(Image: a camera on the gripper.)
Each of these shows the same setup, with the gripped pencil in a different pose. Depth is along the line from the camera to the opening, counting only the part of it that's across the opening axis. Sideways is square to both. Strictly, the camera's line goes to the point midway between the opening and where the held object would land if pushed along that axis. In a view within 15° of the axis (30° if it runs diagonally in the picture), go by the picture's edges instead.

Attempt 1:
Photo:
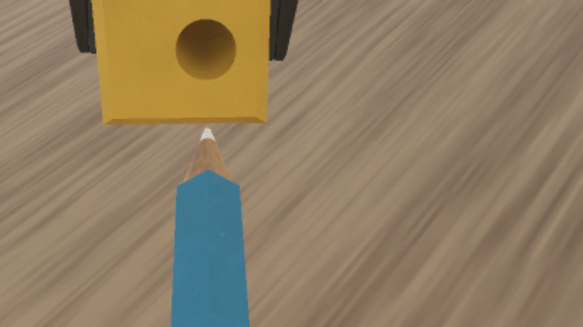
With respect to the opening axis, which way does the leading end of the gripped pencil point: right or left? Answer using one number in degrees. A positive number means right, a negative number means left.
0

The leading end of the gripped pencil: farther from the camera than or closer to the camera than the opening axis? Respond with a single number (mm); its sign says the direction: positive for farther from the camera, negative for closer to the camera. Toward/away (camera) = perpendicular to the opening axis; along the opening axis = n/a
+6.4

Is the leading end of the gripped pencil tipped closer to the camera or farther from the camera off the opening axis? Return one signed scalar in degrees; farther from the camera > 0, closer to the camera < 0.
0

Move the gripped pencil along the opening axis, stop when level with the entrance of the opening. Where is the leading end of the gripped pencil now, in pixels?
(206,83)

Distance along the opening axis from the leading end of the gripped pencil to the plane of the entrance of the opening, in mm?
21.1 mm

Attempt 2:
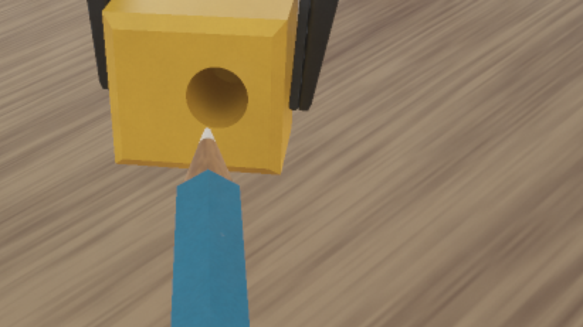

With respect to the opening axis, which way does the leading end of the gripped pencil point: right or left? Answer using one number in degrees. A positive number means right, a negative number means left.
-9

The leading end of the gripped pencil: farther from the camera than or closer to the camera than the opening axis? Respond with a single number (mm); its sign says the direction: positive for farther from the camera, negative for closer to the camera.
+1.6

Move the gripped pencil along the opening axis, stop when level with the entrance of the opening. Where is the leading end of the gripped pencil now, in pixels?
(216,107)

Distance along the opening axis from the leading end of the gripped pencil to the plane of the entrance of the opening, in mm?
10.1 mm

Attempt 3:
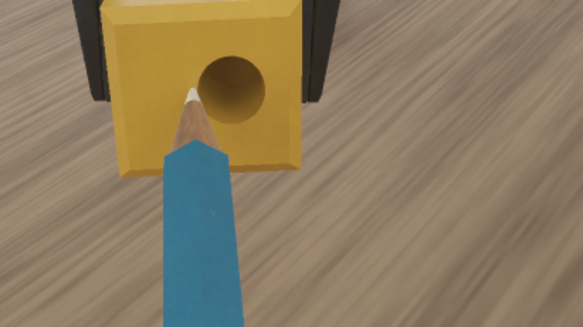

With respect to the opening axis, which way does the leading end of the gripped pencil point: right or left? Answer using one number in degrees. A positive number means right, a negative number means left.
-3

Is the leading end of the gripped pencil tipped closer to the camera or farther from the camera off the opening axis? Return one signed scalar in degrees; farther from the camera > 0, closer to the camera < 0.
-10

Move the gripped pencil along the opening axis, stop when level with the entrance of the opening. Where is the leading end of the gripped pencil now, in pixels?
(192,90)

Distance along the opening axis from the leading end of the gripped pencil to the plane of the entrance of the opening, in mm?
0.2 mm

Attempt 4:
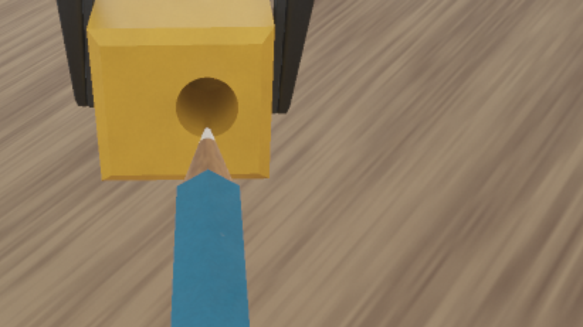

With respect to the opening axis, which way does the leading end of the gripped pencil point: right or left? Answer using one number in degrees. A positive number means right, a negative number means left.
0

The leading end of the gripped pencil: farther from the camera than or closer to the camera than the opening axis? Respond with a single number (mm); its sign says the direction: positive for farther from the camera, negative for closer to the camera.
0.0

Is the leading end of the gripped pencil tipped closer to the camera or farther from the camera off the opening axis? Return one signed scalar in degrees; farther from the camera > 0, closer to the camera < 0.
0

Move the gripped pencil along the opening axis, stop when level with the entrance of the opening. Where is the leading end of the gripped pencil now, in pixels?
(207,108)

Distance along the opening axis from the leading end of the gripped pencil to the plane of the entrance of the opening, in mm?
9.7 mm

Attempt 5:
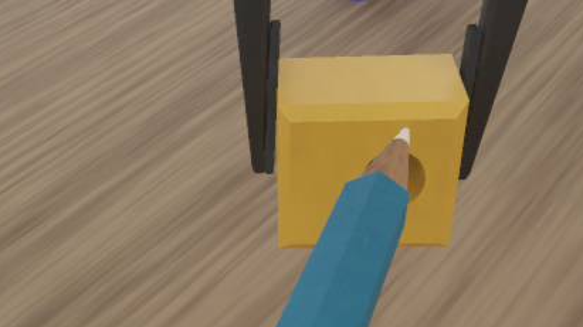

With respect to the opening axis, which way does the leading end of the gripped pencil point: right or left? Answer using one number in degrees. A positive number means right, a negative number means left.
+15

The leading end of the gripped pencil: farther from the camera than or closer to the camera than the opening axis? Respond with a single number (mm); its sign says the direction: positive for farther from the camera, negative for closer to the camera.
-10.7

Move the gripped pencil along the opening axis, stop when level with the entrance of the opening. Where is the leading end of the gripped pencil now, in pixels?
(403,120)

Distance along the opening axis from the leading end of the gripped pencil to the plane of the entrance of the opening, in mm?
4.2 mm

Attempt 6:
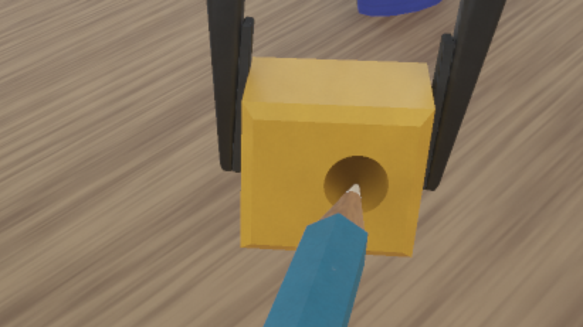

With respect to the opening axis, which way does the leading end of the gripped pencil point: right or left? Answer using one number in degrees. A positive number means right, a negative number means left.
+7

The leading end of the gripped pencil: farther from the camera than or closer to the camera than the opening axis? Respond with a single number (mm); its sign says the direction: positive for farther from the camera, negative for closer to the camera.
+0.2

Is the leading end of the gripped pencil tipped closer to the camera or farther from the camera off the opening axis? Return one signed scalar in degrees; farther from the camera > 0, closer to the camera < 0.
+7

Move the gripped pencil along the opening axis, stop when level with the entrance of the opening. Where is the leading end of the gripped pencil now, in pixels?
(356,186)

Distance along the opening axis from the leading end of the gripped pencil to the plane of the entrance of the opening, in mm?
0.2 mm

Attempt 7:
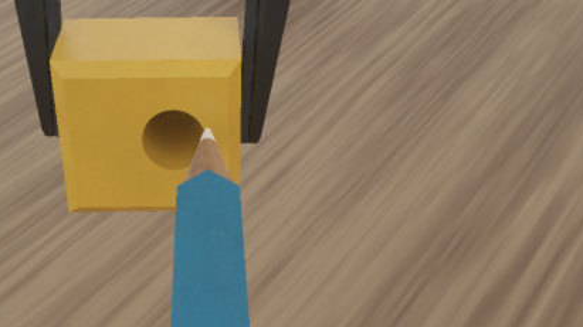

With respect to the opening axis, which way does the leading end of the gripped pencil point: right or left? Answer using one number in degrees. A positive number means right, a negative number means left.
0

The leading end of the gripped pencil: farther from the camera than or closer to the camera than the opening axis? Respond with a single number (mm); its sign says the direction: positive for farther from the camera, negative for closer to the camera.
-3.4

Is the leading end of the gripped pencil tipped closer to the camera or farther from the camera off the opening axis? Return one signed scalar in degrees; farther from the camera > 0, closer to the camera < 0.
0

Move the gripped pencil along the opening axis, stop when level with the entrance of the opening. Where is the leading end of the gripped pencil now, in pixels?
(207,123)

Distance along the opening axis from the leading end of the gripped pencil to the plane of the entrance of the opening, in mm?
3.1 mm

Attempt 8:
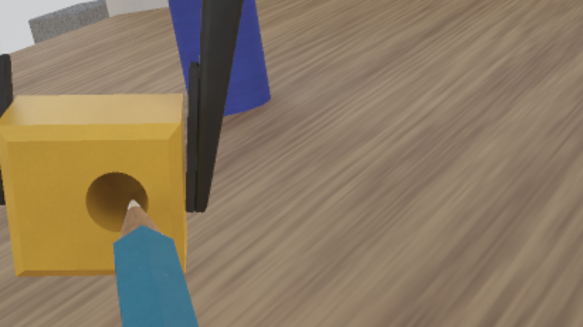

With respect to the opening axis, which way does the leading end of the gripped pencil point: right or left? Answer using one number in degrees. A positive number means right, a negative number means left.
-8

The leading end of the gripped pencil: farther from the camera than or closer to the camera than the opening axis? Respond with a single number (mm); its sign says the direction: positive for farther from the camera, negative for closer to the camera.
-0.8

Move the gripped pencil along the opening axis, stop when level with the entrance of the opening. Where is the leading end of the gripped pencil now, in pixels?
(133,202)

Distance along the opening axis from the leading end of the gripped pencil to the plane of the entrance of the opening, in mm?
0.2 mm
